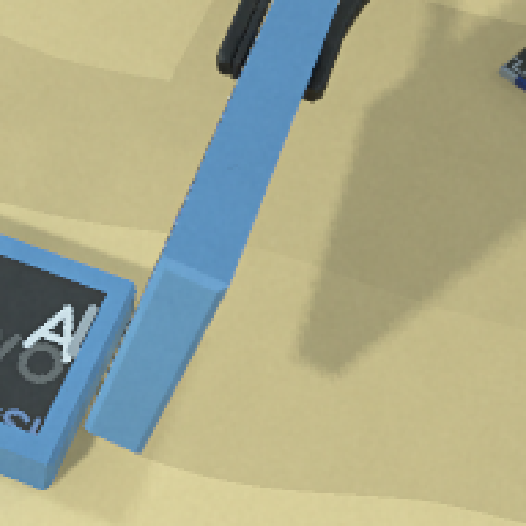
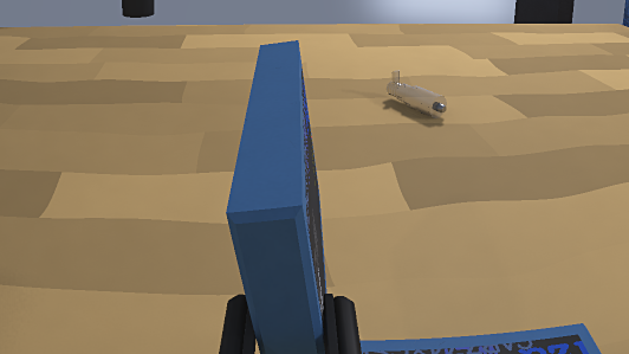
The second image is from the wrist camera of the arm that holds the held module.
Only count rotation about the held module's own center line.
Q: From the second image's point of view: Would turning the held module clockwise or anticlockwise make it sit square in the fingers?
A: Clockwise

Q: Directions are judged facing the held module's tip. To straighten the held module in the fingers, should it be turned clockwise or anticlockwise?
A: Anticlockwise
